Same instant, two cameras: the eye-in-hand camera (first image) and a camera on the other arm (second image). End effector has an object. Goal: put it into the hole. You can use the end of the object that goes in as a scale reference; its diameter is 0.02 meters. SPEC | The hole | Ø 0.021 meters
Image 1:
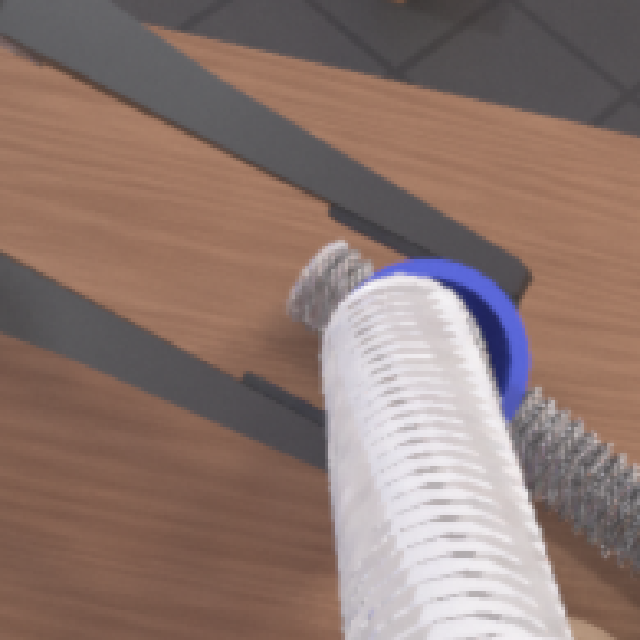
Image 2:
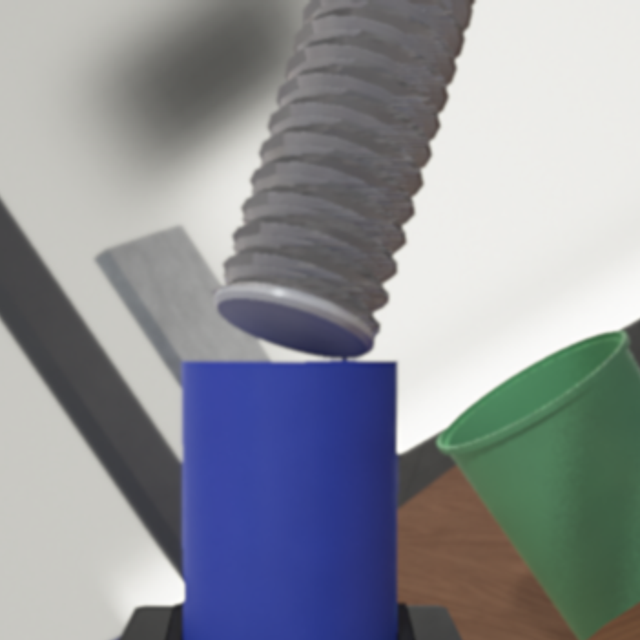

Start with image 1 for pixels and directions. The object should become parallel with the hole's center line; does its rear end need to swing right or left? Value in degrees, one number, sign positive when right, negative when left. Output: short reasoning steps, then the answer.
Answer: Tip at (401, 348)
50 mm back along its center line: (432, 518)
If it were straight, that would be at (391, 332)
The difference has a component of 40.6 px right
At about 10.21 px/mm, that's 40.6 / 10.21 = 4.0 mm
Its rear end leans asin(4.0 / 50) = 5° that way, so its tip points left
Answer: -5

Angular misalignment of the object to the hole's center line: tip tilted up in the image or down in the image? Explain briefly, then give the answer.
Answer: Tip at (401, 348)
50 mm back along its center line: (432, 518)
If it were straight, that would be at (391, 332)
The difference has a component of 186.0 px down in the image
At about 10.22 px/mm, that's 186.0 / 10.22 = 18.2 mm
Its rear end leans asin(18.2 / 50) = 21° that way, so its tip points up in the image
Answer: Up

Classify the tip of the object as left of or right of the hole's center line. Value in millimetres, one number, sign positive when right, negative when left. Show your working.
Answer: Tip at (401, 348), hole at (427, 361)
Gap along the axis ≈ 3.4 mm
Pushed straight in, it lands at (401, 349)
Its miss has a component of 26.3 px left
Scale that way ≈ 7.98 px/mm
Offset = 26.3 / 7.98 = 3.3 mm
Answer: -3.3

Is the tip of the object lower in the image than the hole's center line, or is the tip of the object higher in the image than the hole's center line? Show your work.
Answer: Tip at (401, 348), hole at (427, 361)
Gap along the axis ≈ 3.4 mm
Pushed straight in, it lands at (401, 349)
Its miss has a component of 11.5 px up in the image
Scale that way ≈ 8.01 px/mm
Offset = 11.5 / 8.01 = 1.4 mm
Answer: Higher

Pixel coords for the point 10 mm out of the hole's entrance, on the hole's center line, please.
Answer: (427, 359)

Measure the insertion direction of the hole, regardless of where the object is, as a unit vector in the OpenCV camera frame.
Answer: [-0.02, -0.06, 1.00]

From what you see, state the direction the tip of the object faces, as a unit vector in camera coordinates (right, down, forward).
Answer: [-0.10, -0.42, 0.90]

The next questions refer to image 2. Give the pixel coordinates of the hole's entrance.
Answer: (289, 360)

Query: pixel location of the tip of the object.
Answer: (291, 330)

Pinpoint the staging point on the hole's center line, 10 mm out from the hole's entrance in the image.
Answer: (289, 275)

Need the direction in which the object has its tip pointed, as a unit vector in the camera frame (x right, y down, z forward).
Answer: [-0.29, 0.94, -0.16]

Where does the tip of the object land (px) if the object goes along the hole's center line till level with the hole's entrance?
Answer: (291, 360)

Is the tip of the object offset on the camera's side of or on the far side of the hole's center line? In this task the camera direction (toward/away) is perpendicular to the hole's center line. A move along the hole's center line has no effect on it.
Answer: Camera's side

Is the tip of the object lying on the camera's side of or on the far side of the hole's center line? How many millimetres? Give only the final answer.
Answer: Camera's side, 3.6 mm

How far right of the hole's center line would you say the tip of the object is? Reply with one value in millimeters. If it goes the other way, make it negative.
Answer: 0.3

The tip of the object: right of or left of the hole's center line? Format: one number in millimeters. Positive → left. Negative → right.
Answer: -0.3
